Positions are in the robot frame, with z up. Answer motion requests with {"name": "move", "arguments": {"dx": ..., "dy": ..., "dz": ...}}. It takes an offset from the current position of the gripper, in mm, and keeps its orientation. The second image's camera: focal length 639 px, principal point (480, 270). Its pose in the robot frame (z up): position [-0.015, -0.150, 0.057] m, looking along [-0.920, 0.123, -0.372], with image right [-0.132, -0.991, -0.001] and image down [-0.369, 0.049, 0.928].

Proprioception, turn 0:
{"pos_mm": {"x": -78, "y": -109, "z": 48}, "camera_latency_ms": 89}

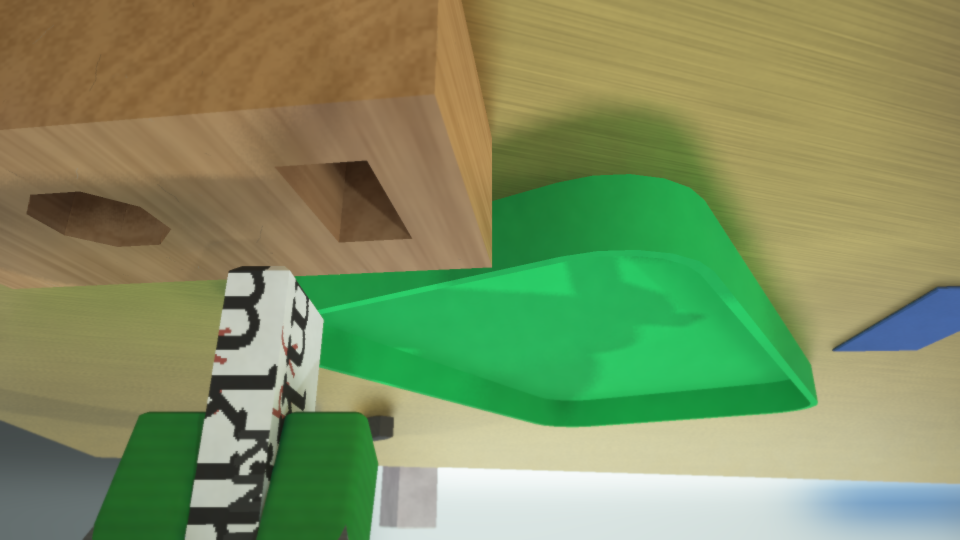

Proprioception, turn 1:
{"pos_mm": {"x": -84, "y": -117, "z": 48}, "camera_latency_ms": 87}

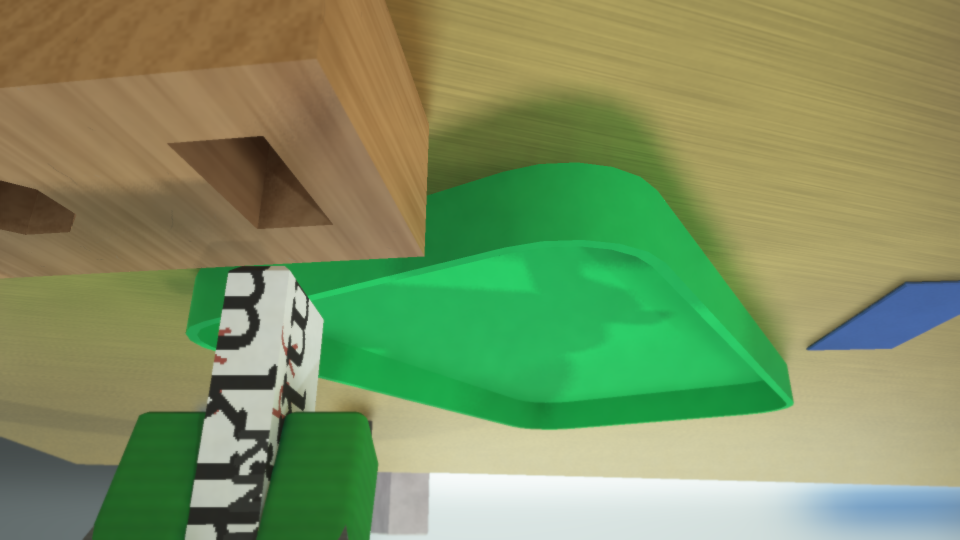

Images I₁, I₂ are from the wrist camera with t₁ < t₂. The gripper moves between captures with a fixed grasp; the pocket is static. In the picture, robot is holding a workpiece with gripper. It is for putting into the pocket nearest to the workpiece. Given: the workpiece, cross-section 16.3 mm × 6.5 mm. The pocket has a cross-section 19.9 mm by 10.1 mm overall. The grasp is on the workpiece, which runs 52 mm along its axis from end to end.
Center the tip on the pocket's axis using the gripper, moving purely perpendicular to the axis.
{"name": "move", "arguments": {"dx": 9, "dy": 0, "dz": 0}}
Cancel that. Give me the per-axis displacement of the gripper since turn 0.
{"x": -6, "y": -8, "z": 0}
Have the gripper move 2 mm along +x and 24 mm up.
{"name": "move", "arguments": {"dx": 2, "dy": 0, "dz": 24}}
